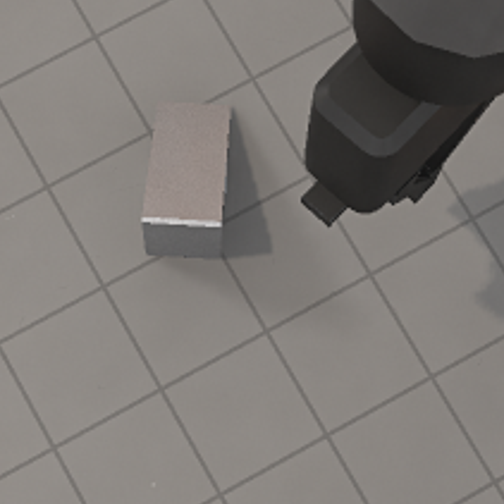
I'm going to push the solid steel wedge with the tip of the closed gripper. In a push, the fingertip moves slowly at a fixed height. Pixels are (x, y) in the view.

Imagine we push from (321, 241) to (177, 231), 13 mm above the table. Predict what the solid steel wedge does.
It slides, and turns clockwise by about 50° (seen from above).
